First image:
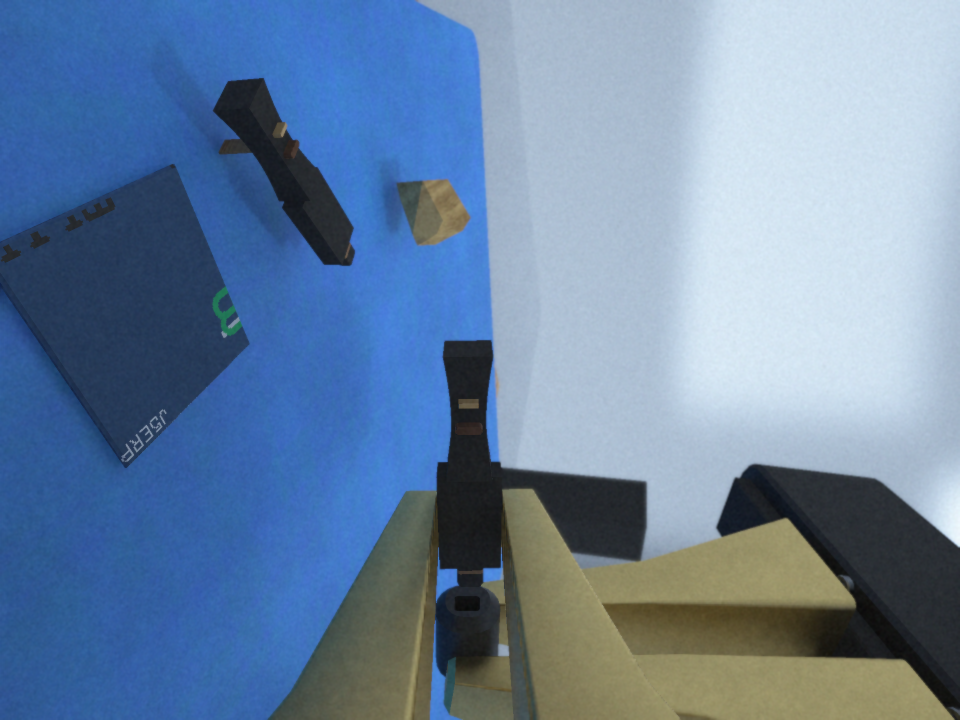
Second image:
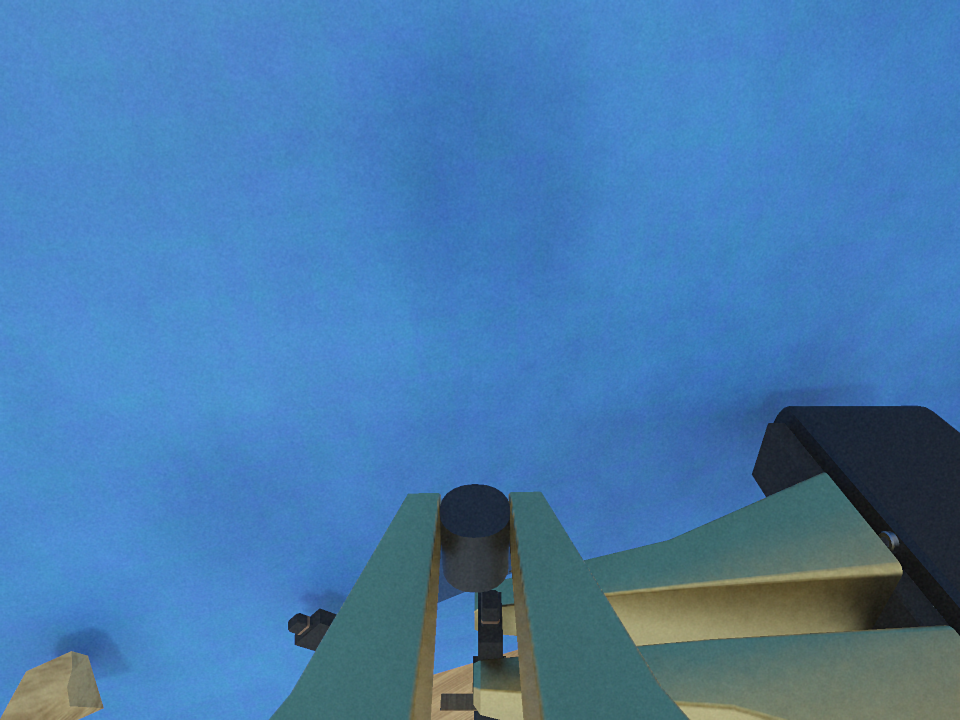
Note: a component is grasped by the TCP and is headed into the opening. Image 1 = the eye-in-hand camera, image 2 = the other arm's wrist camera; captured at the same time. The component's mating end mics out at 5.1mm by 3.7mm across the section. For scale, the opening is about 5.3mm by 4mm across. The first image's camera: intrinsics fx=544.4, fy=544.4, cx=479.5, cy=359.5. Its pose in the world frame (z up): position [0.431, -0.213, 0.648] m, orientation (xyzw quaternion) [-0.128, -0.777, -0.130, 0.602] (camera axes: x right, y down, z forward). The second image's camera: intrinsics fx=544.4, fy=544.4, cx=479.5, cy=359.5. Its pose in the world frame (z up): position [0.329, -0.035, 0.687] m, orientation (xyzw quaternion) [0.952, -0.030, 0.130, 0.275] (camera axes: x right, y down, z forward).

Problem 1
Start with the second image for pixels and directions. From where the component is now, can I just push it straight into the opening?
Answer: No. Shift the component 2.1 mm left and 0.5 mm away from the camera. Then push it straight in.
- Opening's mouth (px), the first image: [467, 603]
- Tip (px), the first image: [470, 580]
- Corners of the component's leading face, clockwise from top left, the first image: [459, 575], [480, 574], [481, 586], [459, 587]
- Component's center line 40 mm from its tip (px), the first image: [468, 397]
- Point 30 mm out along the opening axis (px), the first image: [468, 479]
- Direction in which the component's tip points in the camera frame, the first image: [0.00, 0.93, 0.37]
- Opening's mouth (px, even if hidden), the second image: [479, 569]
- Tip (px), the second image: [490, 599]
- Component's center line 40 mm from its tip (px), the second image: [489, 708]
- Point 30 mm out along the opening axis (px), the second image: [480, 663]
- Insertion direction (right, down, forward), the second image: [0.00, -0.88, -0.48]
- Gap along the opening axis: 7.9 mm
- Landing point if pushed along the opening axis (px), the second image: [490, 571]
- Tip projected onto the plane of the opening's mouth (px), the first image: [469, 611]
